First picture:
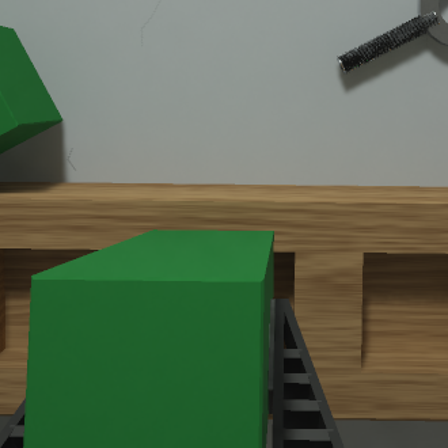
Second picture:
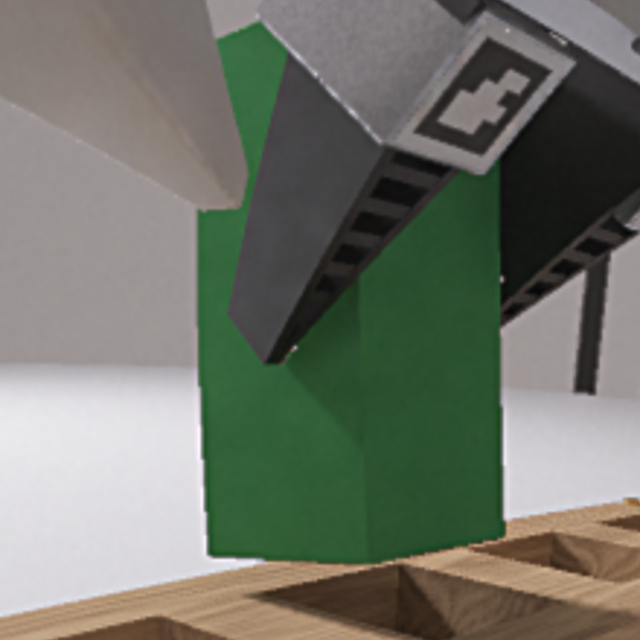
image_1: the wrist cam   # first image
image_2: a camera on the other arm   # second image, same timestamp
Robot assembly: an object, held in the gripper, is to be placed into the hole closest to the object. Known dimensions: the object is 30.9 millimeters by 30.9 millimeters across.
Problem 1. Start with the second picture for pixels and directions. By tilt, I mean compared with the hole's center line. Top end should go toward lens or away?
toward

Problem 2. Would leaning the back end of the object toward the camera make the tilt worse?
No

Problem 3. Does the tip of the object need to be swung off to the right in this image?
No.

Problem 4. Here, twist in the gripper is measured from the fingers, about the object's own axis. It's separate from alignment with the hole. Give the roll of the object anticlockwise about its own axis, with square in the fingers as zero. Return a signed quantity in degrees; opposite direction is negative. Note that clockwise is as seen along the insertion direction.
0
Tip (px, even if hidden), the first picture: x=212, y=291
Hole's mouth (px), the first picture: x=233, y=311
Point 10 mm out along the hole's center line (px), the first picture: x=229, y=325
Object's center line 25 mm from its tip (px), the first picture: x=198, y=313
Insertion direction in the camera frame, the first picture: [0.00, -0.05, 1.00]
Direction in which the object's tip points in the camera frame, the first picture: [0.00, 0.09, 1.00]
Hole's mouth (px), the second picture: x=415, y=596
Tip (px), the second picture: x=357, y=547
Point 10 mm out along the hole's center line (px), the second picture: x=419, y=529
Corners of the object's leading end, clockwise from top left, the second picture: x=211, y=558, x=350, y=533, x=502, y=539, x=368, y=566
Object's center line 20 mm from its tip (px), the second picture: x=352, y=408
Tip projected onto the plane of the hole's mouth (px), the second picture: x=355, y=591
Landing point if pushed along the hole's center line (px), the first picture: x=215, y=283
